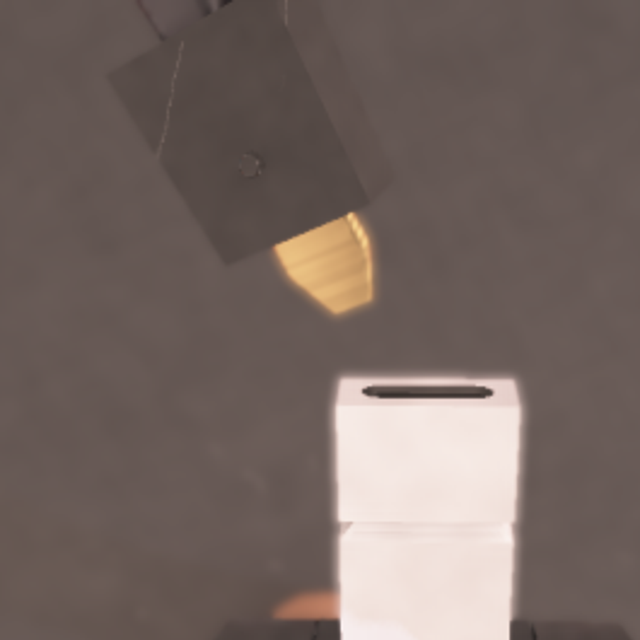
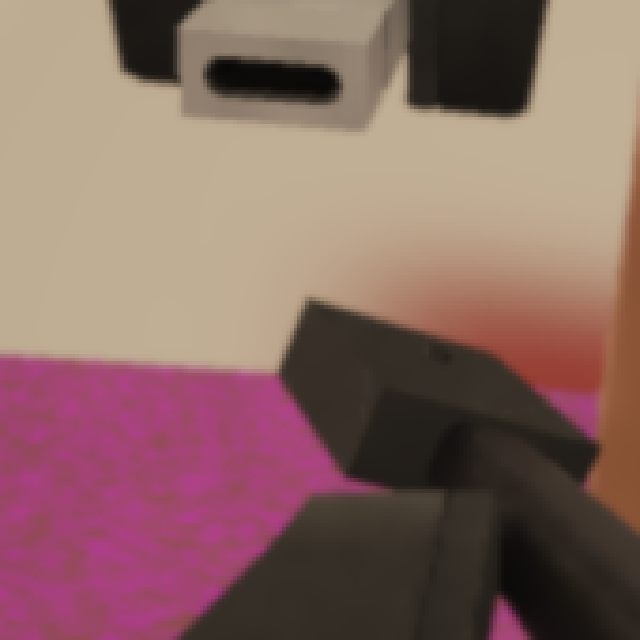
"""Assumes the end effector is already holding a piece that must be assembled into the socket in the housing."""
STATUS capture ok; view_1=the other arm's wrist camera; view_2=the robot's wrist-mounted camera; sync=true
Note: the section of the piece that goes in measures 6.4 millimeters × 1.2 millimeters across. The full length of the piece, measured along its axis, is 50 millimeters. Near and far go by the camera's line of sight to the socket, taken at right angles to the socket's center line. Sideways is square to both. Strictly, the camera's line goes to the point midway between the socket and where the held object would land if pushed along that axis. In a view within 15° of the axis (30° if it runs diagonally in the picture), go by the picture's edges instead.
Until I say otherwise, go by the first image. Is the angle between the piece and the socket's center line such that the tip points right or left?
Right

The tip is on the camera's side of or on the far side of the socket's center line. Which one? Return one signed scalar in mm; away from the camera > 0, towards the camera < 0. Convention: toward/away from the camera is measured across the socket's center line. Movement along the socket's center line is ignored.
+13.2

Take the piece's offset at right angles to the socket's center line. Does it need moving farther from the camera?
No.

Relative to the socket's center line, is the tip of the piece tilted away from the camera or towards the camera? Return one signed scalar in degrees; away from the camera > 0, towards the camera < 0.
+1

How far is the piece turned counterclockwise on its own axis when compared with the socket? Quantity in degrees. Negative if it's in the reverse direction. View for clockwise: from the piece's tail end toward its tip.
-22

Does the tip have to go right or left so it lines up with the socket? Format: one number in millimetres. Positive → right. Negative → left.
+4.4

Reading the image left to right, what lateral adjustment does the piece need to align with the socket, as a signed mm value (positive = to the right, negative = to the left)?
+4.4 mm

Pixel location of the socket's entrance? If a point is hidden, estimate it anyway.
(427, 391)

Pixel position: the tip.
(353, 306)

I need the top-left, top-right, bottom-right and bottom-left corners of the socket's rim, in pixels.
(368, 386), (486, 387), (487, 396), (367, 395)

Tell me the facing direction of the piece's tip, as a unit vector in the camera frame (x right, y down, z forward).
[0.45, 0.78, 0.44]

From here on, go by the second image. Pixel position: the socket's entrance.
(272, 81)

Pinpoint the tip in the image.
(352, 324)

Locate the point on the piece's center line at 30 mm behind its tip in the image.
(575, 570)

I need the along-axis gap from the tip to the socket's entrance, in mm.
1.3 mm

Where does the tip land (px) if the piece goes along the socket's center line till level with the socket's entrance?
(356, 315)

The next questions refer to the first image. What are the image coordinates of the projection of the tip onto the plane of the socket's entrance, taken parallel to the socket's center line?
(354, 326)

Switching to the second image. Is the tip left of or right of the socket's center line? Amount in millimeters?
Right, 9.8 mm
